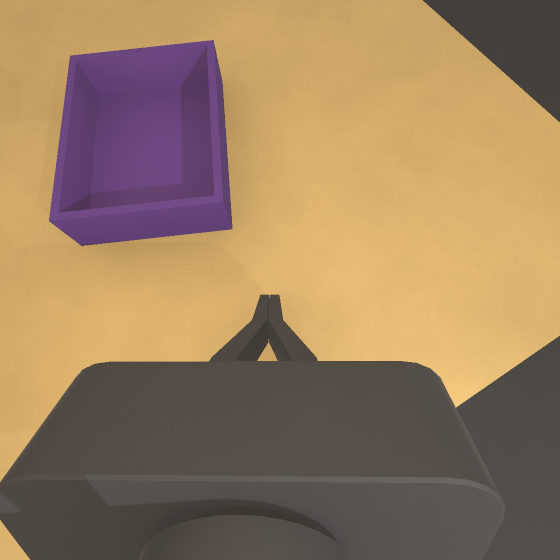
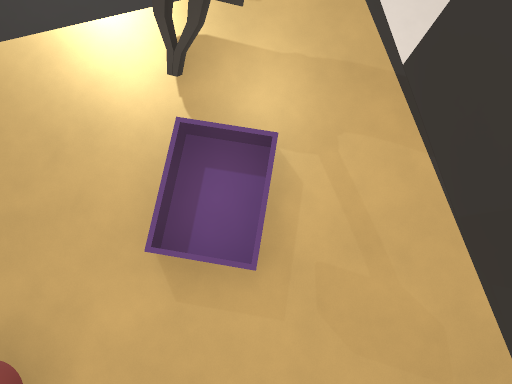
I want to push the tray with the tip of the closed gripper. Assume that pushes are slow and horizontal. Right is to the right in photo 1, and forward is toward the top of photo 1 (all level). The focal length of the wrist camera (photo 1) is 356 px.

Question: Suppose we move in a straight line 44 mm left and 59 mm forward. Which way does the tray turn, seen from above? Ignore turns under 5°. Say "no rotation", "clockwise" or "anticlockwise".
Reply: no rotation
